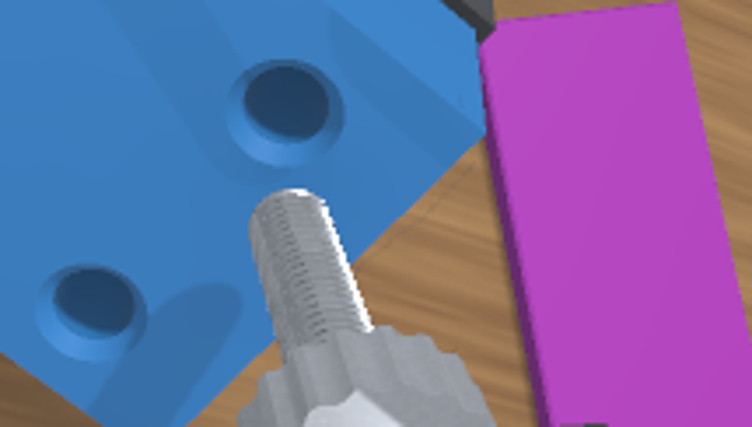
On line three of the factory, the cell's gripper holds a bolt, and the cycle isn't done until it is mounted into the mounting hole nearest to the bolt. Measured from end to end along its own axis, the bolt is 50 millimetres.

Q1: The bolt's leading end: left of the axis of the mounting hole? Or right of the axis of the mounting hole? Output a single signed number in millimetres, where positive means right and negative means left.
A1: 2.3

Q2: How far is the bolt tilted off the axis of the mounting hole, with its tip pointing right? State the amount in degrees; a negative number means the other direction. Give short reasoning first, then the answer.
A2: Tip at (288, 224)
30 mm back along its center line: (337, 373)
If it were straight, that would be at (267, 385)
The difference has a component of 67.5 px right
At about 10.15 px/mm, that's 67.5 / 10.15 = 6.7 mm
Its tail end leans asin(6.7 / 30) = 13° that way, so its tip points left
=> -13

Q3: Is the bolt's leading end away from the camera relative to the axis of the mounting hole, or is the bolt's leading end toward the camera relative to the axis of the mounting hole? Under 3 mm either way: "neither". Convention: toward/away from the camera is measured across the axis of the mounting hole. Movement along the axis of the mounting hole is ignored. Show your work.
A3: Tip at (288, 224), mounting hole at (284, 113)
Gap along the axis ≈ 7.6 mm
Pushed straight in, it lands at (293, 191)
Its miss has a component of 76.6 px away from the camera
Scale that way ≈ 7.42 px/mm
Offset = 76.6 / 7.42 = 10.3 mm
=> away

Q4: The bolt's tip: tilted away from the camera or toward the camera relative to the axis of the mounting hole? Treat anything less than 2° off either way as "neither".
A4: away
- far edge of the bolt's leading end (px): (284, 261)
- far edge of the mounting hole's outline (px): (279, 151)
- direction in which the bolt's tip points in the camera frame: [-0.20, -0.30, 0.93]
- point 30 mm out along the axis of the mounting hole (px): (263, 249)
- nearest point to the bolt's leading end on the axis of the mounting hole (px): (280, 143)
